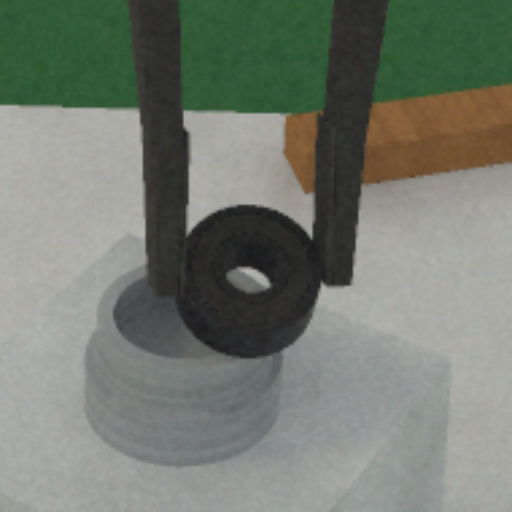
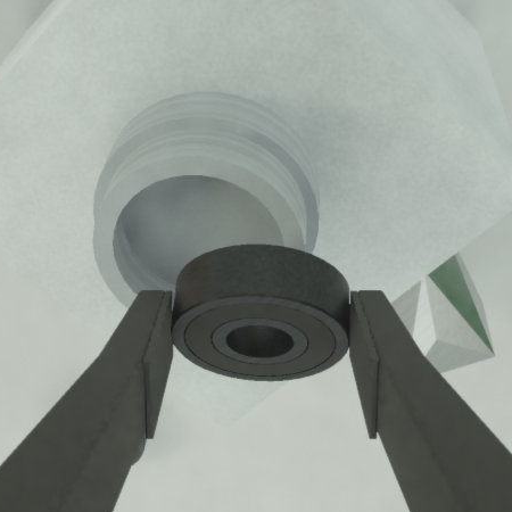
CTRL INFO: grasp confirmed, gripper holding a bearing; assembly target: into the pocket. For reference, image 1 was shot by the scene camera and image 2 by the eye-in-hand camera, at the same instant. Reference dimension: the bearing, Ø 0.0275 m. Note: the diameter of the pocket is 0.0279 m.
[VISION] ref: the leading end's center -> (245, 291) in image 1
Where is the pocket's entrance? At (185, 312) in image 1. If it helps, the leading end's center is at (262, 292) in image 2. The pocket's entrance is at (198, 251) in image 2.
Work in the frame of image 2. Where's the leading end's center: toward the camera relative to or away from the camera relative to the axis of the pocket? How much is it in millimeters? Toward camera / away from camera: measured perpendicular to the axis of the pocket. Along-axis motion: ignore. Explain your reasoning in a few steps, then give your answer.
Image 2: leading end at (262, 292), pocket at (198, 251)
Image 1: leading end at (245, 291), pocket at (185, 312)
Let g be the gap along the axis, d the offset away from image 2's camera, and s the offset to the right in image 2
s ≈ 11.2 mm
In image 2 it looks 4.1 mm out along the axis: 0.55 g + 0.84 d - 0.05 s = 4.1
In image 1 it looks 3.9 mm out along the axis: 0.8 g - 0.6 d + 0.03 s = 3.9
Solving: g = 5.8 mm, d = 1.8 mm
Answer: Away, 1.8 mm
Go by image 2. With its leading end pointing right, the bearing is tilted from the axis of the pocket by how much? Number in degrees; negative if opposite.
-4
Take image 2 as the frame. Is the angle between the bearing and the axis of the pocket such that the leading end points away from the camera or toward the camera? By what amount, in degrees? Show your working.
Leading end at (262, 292)
10 mm back along its center line: (259, 349)
If it were straight, that would be at (258, 330)
The difference has a component of 21.5 px away from the camera
At about 5.32 px/mm, that's 21.5 / 5.32 = 4.0 mm
Its rear end leans asin(4.0 / 10) = 24° that way, so its leading end points toward the camera
Answer: Toward, 24°
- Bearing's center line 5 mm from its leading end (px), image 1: (248, 278)
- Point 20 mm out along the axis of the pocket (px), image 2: (181, 325)
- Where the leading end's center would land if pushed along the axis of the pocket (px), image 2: (265, 272)
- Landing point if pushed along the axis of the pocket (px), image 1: (244, 317)
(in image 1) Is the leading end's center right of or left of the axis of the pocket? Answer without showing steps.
Right
